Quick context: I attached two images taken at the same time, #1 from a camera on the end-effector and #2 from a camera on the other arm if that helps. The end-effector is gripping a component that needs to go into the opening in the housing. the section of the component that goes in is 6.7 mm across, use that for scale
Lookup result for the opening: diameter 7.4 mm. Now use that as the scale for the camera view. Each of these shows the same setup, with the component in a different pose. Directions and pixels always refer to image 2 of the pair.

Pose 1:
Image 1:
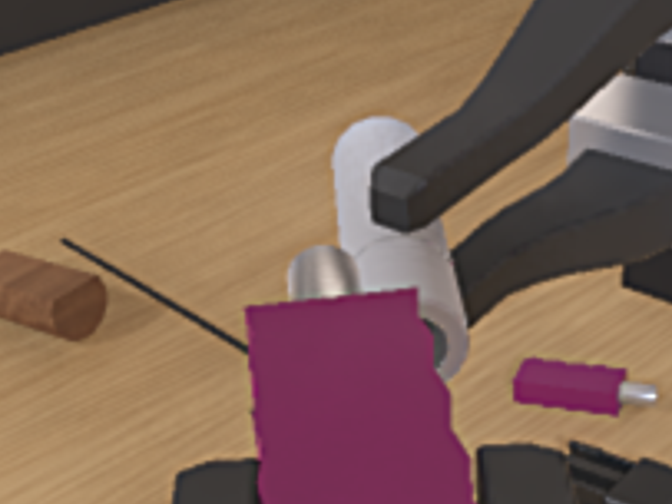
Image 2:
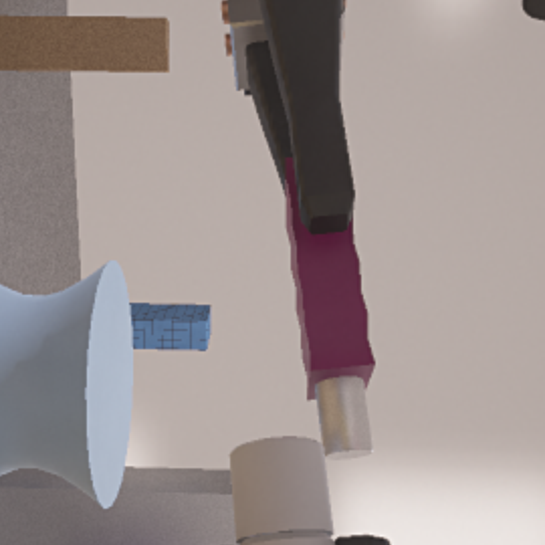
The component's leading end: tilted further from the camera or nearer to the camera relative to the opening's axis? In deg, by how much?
Further, 4°
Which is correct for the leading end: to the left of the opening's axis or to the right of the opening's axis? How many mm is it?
Right, 9.1 mm
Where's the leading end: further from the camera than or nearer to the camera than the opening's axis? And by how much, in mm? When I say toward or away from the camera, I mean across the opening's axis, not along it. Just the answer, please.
Further, 8.4 mm
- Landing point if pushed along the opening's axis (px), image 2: [349, 457]

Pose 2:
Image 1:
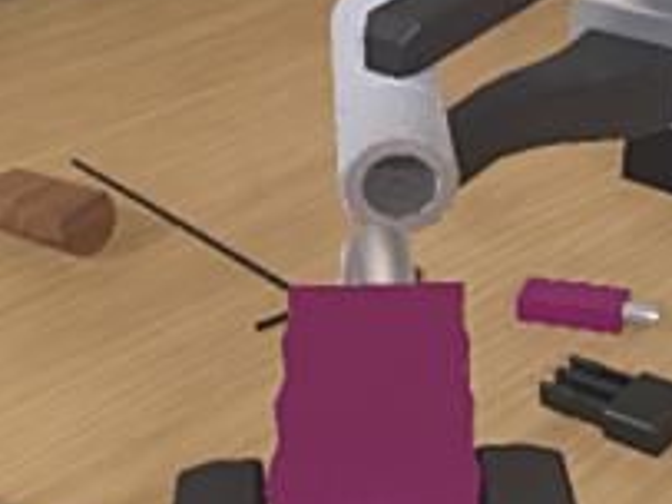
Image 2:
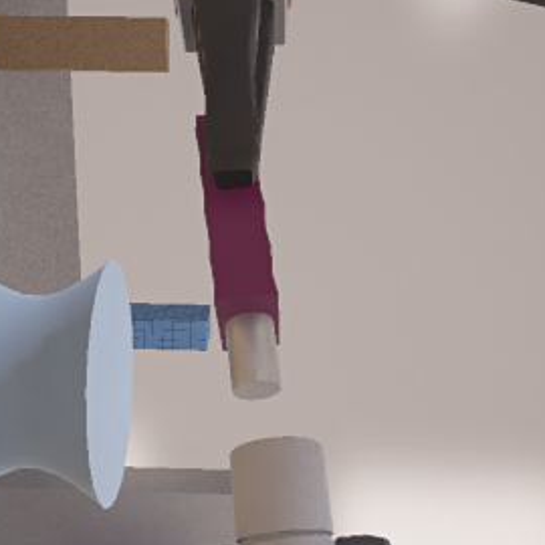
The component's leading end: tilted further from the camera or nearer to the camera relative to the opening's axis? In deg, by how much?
Nearer, 3°
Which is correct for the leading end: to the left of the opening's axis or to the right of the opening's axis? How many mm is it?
Left, 1.7 mm
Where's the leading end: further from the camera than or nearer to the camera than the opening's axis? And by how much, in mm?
Further, 2.6 mm
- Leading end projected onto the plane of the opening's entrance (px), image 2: [263, 455]

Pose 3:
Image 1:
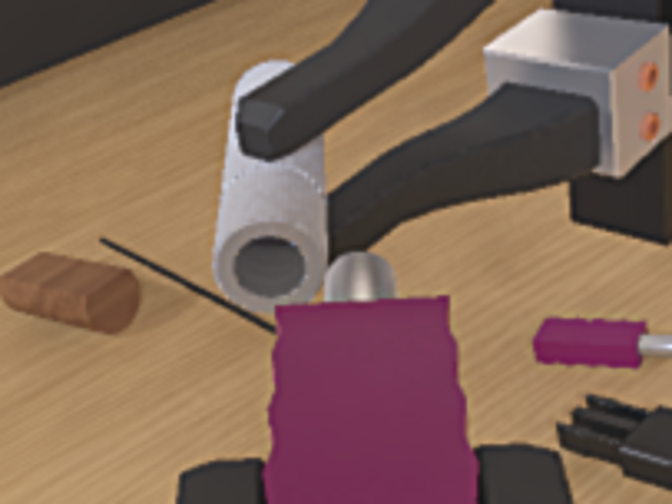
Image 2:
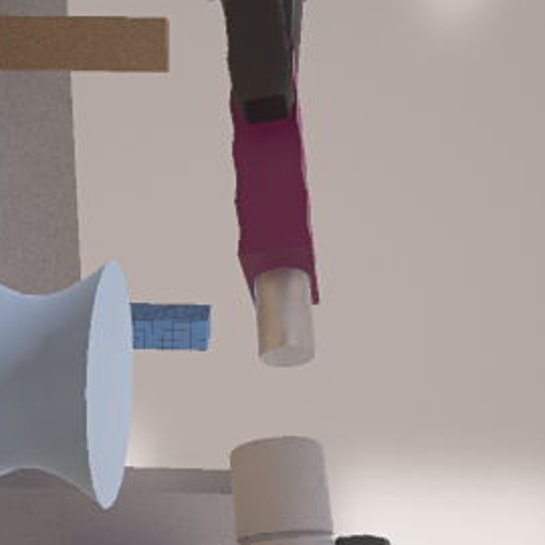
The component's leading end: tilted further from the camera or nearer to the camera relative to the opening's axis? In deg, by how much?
0°
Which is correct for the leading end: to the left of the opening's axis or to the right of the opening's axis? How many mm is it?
Right, 2.5 mm
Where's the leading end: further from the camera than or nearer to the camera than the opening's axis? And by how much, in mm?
Nearer, 9.3 mm
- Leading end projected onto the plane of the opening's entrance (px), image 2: [295, 425]

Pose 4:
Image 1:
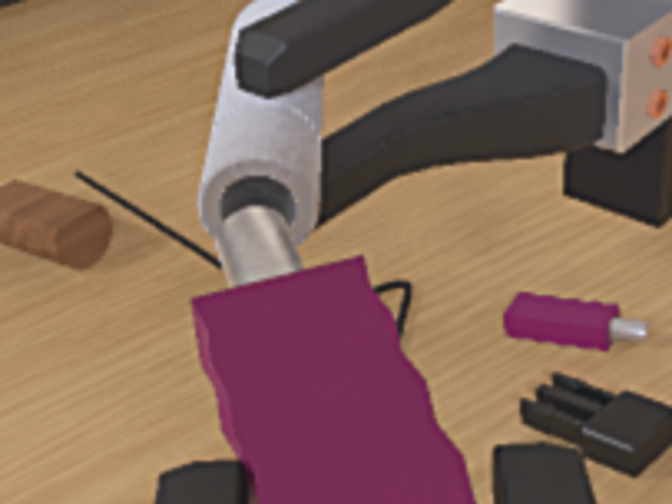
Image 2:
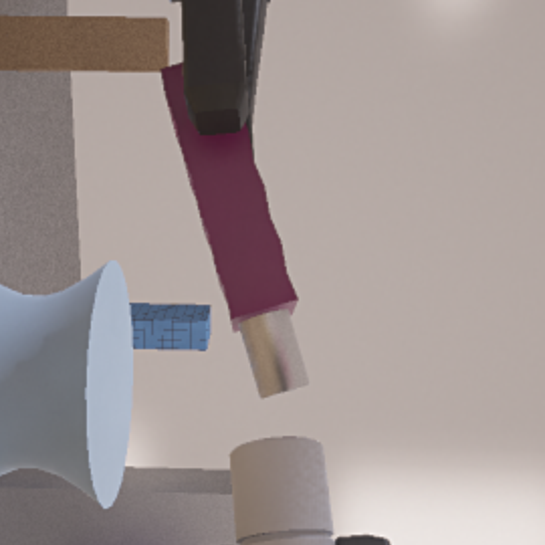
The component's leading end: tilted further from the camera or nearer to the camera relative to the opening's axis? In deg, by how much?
Further, 18°
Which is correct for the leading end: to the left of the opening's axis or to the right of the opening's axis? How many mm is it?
Right, 1.9 mm
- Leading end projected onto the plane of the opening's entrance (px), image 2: [291, 447]

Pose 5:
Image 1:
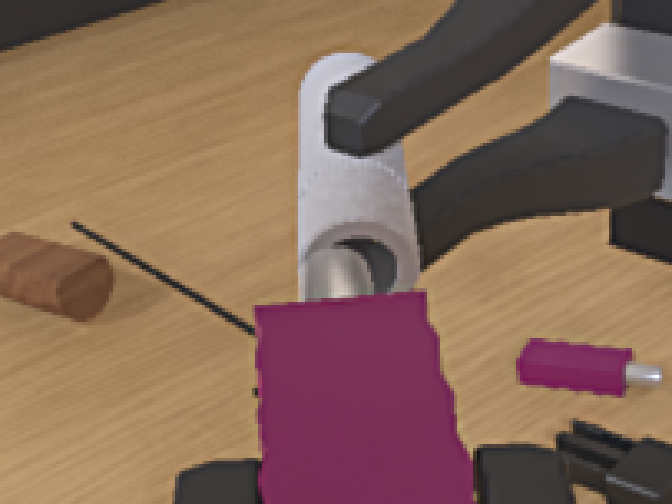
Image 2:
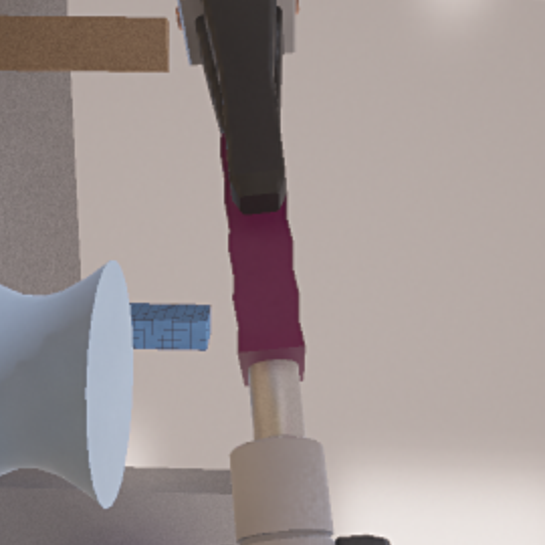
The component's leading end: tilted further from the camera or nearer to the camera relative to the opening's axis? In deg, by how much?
Further, 3°
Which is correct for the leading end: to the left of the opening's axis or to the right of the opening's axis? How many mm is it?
Right, 0.6 mm
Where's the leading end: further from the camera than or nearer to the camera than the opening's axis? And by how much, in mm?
Further, 2.4 mm
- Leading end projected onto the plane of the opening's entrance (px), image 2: [281, 453]
